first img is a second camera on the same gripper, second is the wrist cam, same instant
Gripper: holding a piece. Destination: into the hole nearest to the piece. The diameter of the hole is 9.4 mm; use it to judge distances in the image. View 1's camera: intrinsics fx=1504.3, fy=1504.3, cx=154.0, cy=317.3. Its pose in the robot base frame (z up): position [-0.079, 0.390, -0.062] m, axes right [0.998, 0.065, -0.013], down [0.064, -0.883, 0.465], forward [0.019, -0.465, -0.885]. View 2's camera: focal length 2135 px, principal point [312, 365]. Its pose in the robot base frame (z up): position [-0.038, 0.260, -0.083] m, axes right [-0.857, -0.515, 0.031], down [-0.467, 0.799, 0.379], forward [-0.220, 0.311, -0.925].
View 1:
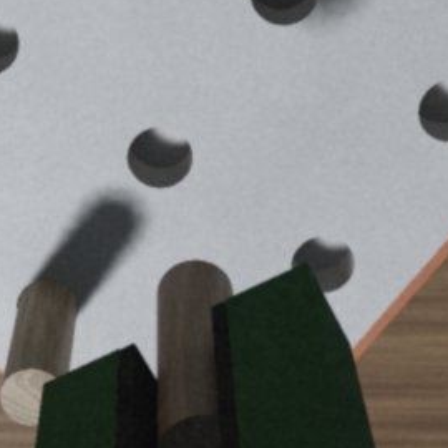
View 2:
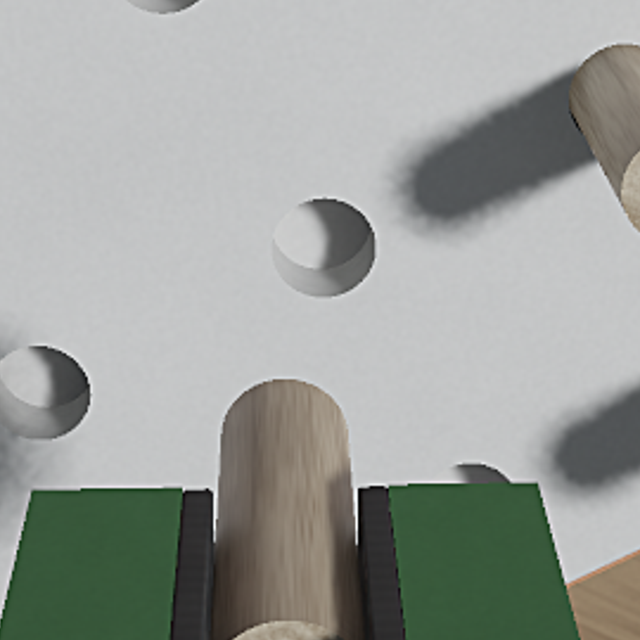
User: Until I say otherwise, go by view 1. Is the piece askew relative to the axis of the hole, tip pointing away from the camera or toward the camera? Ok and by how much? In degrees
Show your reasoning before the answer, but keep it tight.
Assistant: If it were straight, the piece would be seen about 27° from end-on
It's seen about 27° from end-on
Its back end leans 27 - 27 = 0°
Answer: 0 degrees
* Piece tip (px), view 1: [195, 294]
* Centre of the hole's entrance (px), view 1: [160, 157]
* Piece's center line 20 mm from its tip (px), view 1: [199, 379]
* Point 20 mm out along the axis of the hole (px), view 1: [158, 214]
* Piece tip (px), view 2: [284, 437]
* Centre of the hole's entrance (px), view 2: [323, 248]
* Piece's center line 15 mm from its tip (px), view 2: [285, 533]
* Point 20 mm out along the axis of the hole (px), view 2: [332, 329]
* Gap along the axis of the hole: 44.7 mm
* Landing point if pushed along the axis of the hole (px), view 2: [275, 232]
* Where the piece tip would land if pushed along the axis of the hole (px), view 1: [191, 153]
